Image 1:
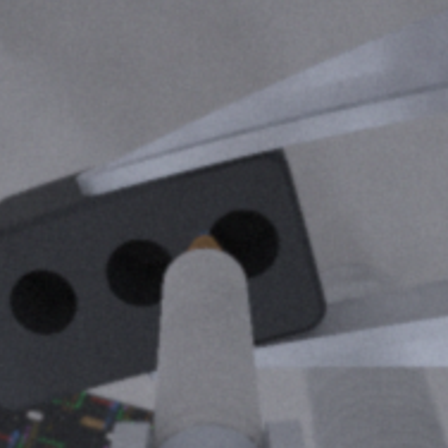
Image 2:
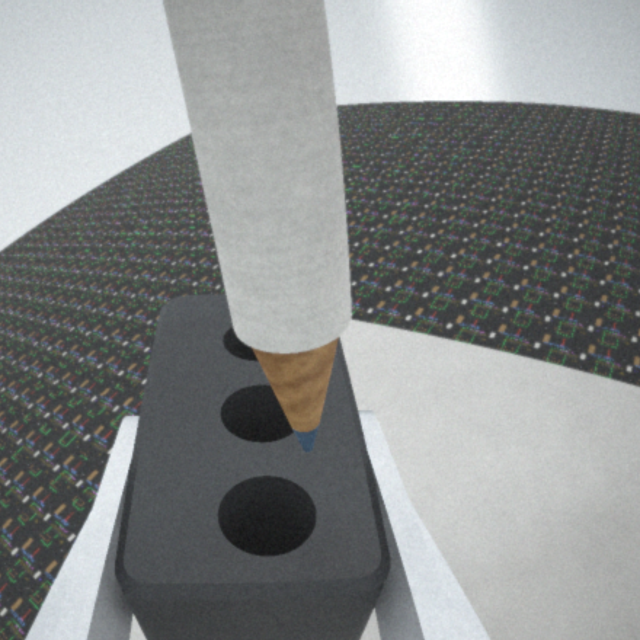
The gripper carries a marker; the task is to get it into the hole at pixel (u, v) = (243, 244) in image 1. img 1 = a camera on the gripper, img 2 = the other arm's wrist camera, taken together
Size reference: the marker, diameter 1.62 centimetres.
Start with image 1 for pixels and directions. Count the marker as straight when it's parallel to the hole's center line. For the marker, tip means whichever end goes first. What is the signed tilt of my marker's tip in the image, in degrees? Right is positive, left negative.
-3°
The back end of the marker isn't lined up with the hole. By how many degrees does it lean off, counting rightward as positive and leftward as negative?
+3°
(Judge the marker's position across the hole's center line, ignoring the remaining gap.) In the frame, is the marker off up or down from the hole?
up
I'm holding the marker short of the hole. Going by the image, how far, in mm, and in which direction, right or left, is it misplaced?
9.0 mm, left
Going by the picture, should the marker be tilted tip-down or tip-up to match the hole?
tip-down
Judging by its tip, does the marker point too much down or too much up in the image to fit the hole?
up
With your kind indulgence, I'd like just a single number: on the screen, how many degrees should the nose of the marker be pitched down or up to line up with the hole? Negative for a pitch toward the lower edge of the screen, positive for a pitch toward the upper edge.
-8°
